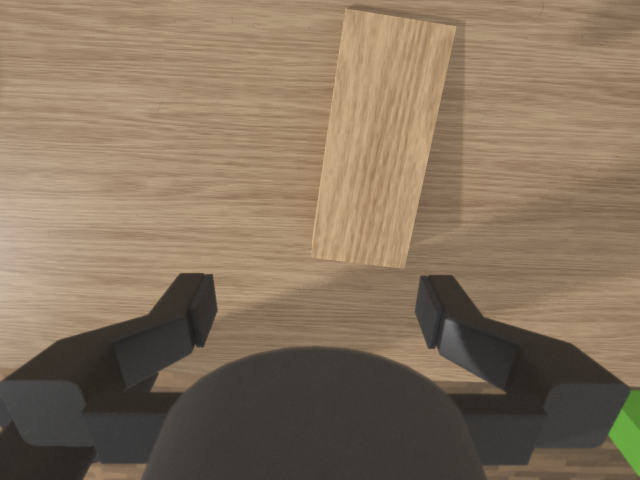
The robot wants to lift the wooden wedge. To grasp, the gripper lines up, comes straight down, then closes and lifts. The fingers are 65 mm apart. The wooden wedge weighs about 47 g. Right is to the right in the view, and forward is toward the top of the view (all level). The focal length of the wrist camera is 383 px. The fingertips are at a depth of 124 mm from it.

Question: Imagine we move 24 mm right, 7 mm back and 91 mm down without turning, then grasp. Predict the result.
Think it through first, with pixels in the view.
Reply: Open fingertips: (302, 207) and (421, 208)
Their height above the table: 10 mm
Way in: clear.
The fingers overlap it by 9 mm from their tips.
Width at the pads: 53 mm
Once gripped, the pads press on it about 5° from head-on.
Weight: about 47 g
Center of mass: (370, 177), 16 mm horizontally from the middle of where it's gripped
The pads can hold that.
Answer: It's held firmly, and lifts cleanly.

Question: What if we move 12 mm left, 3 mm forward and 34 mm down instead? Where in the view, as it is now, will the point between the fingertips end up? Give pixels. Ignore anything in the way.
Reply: (287, 238)

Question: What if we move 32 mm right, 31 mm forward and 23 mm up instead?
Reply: (452, 239)

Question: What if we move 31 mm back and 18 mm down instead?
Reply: (317, 332)

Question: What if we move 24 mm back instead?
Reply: (316, 350)
